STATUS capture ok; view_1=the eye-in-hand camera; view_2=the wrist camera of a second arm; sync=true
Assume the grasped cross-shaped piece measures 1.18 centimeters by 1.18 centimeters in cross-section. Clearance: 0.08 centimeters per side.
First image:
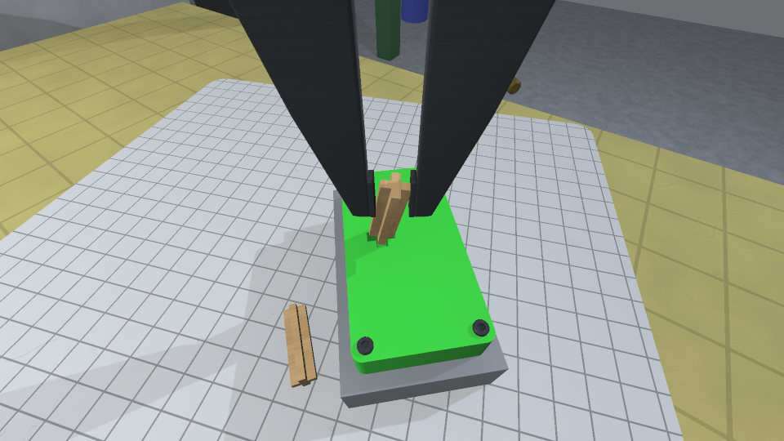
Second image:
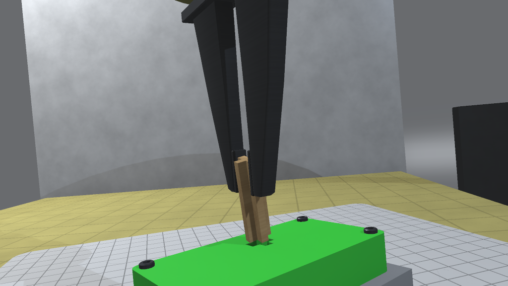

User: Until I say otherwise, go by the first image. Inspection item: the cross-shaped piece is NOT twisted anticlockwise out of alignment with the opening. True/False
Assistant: True

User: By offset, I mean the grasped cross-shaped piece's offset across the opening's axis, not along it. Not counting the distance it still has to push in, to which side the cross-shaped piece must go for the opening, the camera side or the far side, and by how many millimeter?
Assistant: To the far side, 1 mm.

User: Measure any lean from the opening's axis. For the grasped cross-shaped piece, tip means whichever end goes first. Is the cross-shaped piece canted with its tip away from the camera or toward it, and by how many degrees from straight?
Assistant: Tip away from the camera, 10°

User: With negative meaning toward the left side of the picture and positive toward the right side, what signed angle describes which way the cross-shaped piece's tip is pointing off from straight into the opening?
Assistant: -9°
